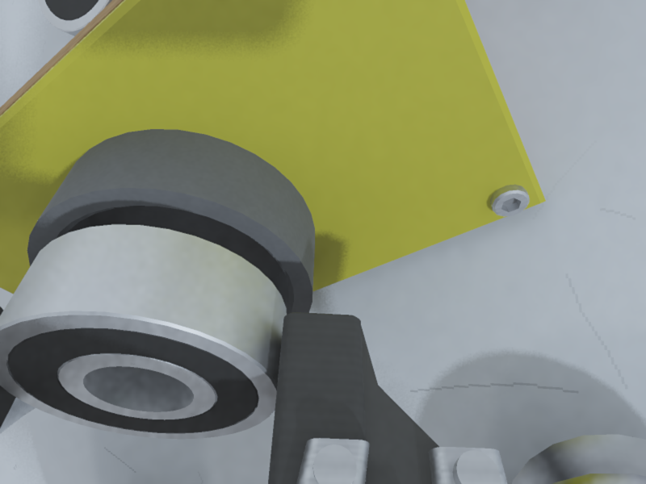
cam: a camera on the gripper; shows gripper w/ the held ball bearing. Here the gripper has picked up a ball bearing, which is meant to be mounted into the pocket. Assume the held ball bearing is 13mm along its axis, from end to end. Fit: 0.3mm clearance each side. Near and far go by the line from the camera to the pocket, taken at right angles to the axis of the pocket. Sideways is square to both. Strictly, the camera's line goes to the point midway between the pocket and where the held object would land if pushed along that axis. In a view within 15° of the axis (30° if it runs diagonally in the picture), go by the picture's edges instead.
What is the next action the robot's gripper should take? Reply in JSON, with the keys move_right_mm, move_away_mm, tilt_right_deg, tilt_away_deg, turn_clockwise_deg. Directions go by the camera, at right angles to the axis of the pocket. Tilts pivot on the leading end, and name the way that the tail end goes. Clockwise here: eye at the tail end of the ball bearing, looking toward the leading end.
{"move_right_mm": 1.0, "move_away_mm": 4.1, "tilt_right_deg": 0, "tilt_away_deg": 0, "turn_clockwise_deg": 0}
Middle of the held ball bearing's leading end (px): (165, 310)
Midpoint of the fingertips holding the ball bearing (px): (153, 333)
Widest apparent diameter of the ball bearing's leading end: 260 px
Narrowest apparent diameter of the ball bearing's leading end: 134 px
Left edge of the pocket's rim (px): (56, 261)
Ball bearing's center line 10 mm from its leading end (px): (146, 368)
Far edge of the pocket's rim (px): (161, 342)
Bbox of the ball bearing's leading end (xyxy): [32, 225, 286, 367]
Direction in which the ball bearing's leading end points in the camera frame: [0.02, -0.74, 0.68]
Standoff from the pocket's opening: 6.7 mm
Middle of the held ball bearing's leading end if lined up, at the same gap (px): (167, 324)
